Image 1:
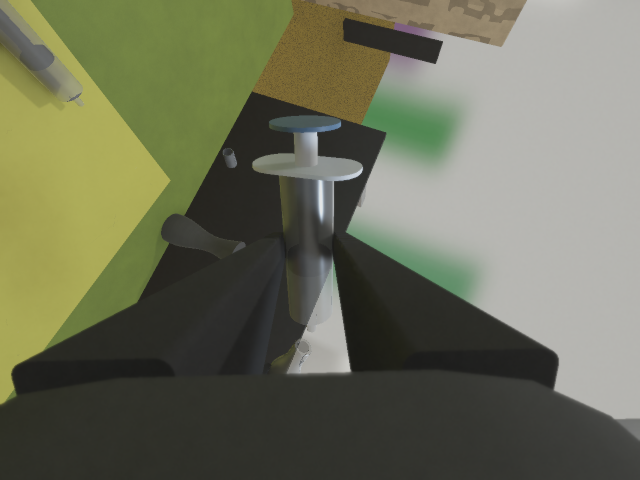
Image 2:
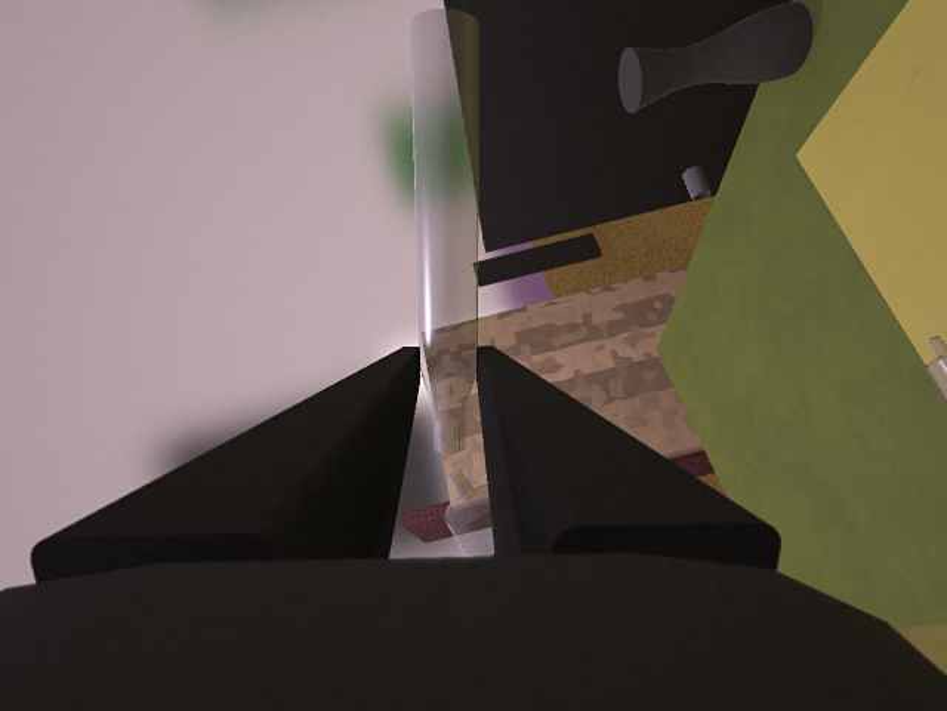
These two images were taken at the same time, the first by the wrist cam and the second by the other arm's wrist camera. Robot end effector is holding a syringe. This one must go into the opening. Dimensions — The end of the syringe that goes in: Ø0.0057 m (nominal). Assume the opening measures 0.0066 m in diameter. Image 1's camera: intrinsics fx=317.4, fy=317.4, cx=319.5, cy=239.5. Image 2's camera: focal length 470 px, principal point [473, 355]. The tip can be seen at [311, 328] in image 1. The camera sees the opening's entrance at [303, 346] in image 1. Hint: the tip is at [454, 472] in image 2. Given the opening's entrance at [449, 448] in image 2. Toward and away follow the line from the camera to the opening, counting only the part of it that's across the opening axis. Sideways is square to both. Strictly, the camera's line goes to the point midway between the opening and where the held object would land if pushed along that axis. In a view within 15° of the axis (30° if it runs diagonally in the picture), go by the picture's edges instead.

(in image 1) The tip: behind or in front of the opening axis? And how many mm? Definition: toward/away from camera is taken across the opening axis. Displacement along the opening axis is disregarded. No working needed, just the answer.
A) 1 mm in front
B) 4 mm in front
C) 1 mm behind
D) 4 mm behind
D
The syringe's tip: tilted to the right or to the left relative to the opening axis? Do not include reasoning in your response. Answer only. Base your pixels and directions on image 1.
Right
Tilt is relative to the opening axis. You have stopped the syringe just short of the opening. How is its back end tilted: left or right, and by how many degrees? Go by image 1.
Left, 26°
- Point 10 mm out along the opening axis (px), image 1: [311, 336]
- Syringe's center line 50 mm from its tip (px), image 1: [308, 242]
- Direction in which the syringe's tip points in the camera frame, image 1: [0.01, 0.87, 0.49]
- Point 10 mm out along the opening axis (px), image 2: [450, 477]
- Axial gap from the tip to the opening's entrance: 10 mm
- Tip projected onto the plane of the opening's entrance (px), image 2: [454, 443]
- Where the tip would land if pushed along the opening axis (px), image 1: [303, 339]
